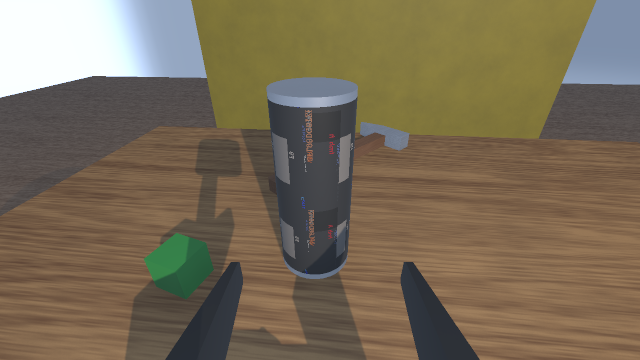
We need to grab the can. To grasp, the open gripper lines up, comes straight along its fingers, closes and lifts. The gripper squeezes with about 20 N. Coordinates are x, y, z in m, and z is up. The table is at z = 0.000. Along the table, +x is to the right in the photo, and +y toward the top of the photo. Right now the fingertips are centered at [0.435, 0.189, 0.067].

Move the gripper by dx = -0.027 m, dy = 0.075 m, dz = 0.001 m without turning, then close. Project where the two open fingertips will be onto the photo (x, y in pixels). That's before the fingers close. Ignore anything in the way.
[229, 184] and [336, 184]

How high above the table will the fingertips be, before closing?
0.068 m

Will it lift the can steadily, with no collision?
No.

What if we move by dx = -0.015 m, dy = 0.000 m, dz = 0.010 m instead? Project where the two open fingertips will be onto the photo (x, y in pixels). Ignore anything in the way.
[204, 255] and [370, 255]

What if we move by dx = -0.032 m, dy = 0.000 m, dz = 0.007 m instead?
[168, 260] and [333, 259]

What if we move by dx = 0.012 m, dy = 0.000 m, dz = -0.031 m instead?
[272, 311] and [415, 311]

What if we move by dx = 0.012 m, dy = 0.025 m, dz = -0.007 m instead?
[275, 244] and [409, 243]

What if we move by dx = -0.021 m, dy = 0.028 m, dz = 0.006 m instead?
[214, 222] and [352, 222]

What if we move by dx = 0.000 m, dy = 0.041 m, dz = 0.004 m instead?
[257, 210] and [385, 209]

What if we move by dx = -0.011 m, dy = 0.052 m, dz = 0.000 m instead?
[244, 205] and [363, 204]

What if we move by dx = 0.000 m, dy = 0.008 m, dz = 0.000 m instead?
[245, 258] and [398, 257]
